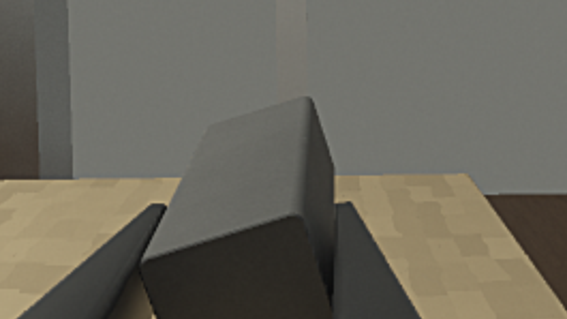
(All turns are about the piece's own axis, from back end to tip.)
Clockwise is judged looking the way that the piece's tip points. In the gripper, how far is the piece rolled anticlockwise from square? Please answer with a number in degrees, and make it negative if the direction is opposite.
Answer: 17
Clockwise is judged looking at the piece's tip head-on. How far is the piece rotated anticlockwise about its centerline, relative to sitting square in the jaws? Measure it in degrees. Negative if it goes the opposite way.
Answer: -17
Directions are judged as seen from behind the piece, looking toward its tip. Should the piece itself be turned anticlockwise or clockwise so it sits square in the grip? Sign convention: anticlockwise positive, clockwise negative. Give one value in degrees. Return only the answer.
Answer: -17
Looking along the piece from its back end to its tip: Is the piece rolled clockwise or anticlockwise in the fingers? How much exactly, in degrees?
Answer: anticlockwise, 17°
